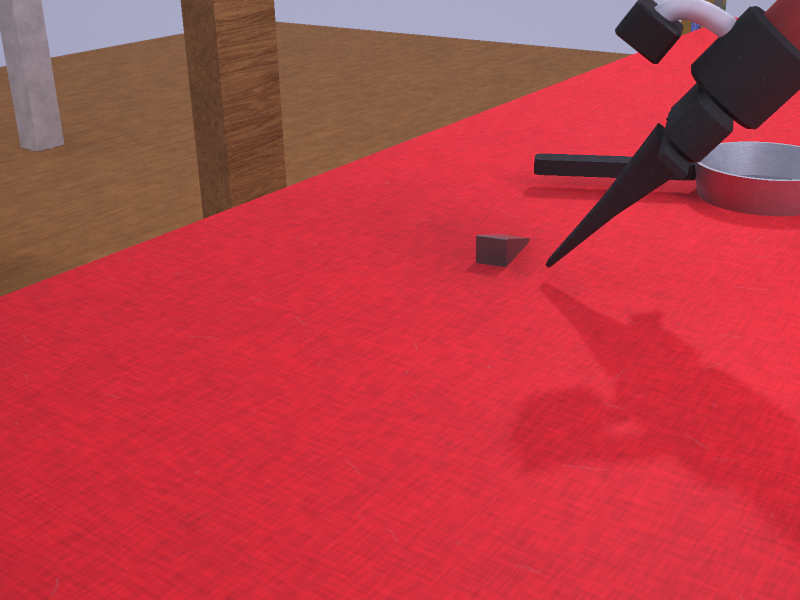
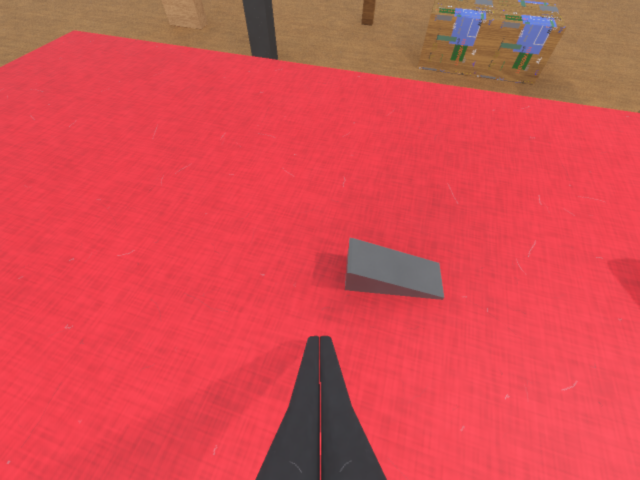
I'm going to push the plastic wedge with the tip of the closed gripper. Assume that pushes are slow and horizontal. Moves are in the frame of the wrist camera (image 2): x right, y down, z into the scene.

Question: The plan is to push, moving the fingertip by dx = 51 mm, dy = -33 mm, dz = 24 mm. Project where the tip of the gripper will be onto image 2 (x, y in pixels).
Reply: [406, 268]

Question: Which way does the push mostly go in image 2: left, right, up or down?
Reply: right

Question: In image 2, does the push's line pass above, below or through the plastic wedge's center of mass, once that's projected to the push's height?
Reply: Below it

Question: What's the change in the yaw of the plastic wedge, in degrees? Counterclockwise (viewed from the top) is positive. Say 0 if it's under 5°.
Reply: 25
